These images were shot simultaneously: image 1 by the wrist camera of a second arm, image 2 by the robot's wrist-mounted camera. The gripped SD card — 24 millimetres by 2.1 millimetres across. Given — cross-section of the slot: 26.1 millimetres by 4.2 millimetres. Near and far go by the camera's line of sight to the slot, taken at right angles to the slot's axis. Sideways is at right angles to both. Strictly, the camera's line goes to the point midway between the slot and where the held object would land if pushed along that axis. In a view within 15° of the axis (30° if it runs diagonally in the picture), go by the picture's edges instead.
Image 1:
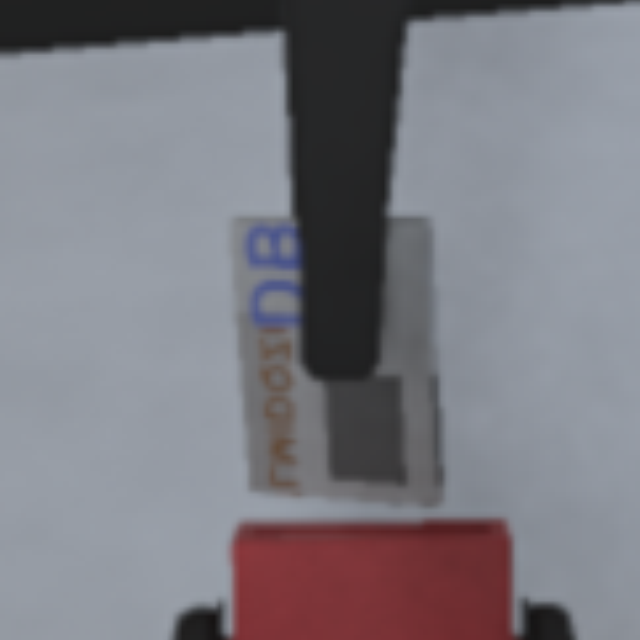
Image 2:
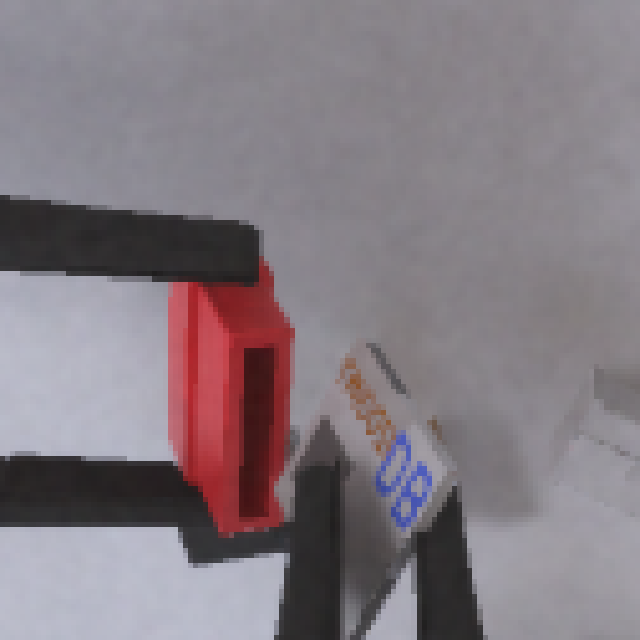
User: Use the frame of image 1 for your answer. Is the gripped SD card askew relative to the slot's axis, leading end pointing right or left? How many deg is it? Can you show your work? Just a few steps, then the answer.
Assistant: Leading end at (344, 497)
10 mm back along its center line: (339, 413)
If it were straight, that would be at (343, 412)
The difference has a component of 3.7 px left
At about 8.81 px/mm, that's 3.7 / 8.81 = 0.4 mm
Its tail end leans asin(0.4 / 10) = 2° that way, so its leading end points right
So: 2° right
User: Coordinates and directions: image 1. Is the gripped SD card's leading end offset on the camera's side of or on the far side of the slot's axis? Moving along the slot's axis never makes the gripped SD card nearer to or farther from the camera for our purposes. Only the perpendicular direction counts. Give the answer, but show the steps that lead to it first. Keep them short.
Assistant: Image 1: leading end at (344, 497), slot at (371, 529)
Image 2: leading end at (322, 414), slot at (256, 435)
Let g be the gap along the axis, d the offset away from image 1's camera, and s the offset to the right in image 1
s ≈ -3.0 mm
In image 1 it looks 3.7 mm out along the axis: 0.97 g + 0.26 d = 3.7
In image 2 it looks 8.7 mm across the axis (right is positive): 0.91 d - 0.4 s = 8.7
Solving: g = 1.6 mm, d = 8.2 mm
So: far side
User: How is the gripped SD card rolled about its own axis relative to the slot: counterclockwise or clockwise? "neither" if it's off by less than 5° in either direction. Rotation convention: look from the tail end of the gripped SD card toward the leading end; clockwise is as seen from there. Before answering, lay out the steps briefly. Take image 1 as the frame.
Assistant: Across its leading end, its midline runs from (254, 490) to (440, 505)
Matched to the slot, that would run from (240, 503) to (449, 492)
So it's rolled about 26° clockwise
So: clockwise
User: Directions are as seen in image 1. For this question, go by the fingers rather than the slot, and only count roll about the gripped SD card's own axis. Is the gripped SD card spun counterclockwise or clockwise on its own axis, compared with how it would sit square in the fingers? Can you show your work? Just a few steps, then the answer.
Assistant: Across its leading end, its midline runs from (254, 490) to (440, 505)
Square in the fingers, that would run from (240, 505) to (448, 489)
So it's rolled about 30° clockwise
So: clockwise
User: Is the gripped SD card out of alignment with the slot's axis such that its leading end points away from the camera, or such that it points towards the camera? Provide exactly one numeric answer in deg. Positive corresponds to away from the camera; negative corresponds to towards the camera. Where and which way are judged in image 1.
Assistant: 2
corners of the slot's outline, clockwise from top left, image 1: (254, 526), (488, 523), (491, 532), (252, 535)
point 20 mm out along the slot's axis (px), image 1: (369, 350)
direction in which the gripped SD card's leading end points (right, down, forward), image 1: [0.06, 0.96, 0.27]
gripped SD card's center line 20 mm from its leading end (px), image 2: (369, 501)
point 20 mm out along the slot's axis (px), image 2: (304, 529)
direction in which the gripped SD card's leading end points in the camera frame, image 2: [-0.28, -0.44, 0.85]
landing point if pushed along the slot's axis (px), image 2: (318, 407)
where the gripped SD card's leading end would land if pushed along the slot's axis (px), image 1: (345, 511)
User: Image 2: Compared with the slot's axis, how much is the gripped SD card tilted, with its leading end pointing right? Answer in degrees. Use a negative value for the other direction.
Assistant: 1
